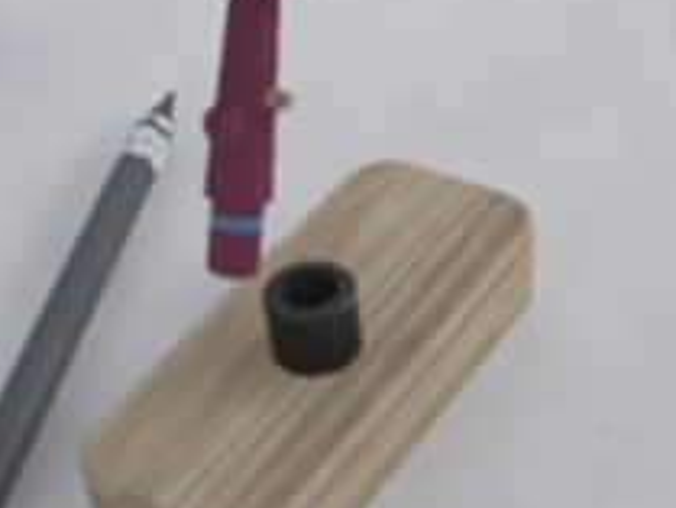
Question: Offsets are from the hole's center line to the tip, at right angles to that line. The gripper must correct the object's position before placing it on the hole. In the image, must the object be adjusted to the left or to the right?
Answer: To the right

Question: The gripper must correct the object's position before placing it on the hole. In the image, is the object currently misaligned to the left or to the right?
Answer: To the left

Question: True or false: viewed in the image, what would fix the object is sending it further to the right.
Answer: True

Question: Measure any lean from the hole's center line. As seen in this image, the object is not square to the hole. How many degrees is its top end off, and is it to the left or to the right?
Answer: 13 degrees, to the right

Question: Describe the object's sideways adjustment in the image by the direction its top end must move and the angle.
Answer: Left, 13°

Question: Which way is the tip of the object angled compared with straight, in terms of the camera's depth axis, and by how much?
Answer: Toward the camera, 16°

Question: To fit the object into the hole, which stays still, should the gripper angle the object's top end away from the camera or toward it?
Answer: Angle the top end 16 degrees toward the camera.

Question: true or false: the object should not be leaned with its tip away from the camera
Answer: false
